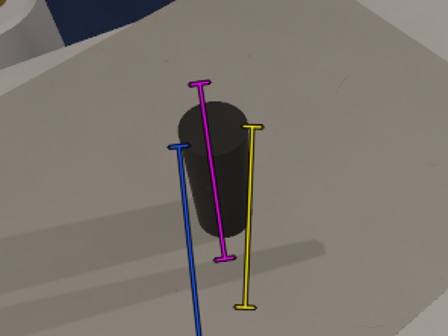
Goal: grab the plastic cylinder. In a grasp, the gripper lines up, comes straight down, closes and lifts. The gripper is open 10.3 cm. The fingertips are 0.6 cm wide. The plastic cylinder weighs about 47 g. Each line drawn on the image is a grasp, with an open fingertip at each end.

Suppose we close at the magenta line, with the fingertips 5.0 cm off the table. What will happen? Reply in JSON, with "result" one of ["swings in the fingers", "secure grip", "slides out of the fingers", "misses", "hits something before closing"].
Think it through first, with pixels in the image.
Open fingertips: [199, 83] and [224, 258]
Way in: clear.
The fingers overlap it by 2.1 cm from their tips.
Width at the pads: 3.0 cm
Once gripped, the pads press on it head-on.
Weight: about 47 g
Center of mass: [219, 176], 0.3 cm horizontally from the middle of where it's gripped
The pads can hold that.
Answer: {"result": "secure grip"}
